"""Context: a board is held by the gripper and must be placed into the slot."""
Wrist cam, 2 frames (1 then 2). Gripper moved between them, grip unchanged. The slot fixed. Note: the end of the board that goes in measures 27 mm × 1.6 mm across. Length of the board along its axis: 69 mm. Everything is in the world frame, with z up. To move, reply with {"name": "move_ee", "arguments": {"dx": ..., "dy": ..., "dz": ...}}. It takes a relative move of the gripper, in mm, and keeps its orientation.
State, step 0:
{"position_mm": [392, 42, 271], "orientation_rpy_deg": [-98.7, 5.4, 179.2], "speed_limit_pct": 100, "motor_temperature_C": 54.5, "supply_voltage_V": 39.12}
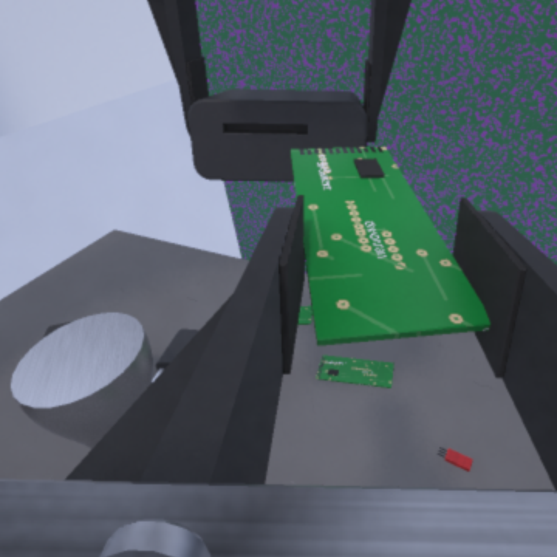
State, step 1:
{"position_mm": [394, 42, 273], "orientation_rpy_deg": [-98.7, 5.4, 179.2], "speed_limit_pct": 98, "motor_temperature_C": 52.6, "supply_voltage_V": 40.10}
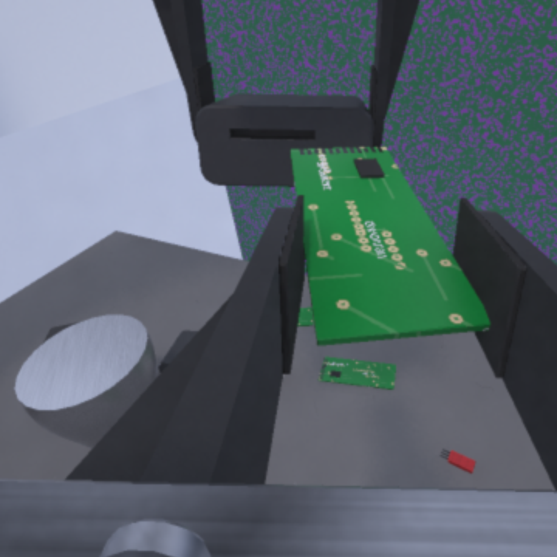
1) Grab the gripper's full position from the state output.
[394, 42, 273]
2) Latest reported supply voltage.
40.10 V
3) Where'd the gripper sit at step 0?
[392, 42, 271]
